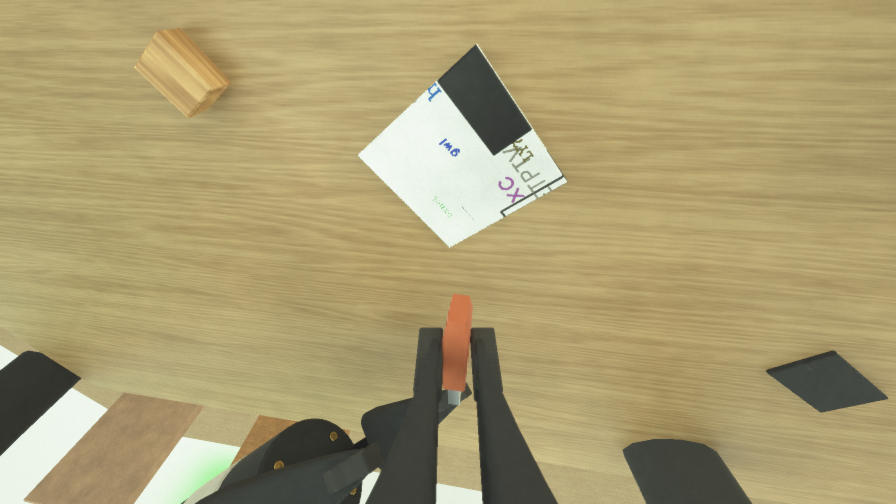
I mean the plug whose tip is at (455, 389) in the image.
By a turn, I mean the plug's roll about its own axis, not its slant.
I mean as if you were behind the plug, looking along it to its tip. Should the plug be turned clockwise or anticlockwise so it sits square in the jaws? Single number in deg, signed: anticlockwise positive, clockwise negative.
9

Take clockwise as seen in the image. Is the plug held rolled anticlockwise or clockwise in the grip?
clockwise

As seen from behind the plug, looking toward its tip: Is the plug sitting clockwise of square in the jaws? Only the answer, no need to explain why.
yes

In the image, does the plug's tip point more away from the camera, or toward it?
away

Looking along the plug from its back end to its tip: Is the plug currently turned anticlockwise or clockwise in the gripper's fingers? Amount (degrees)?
clockwise, 9°
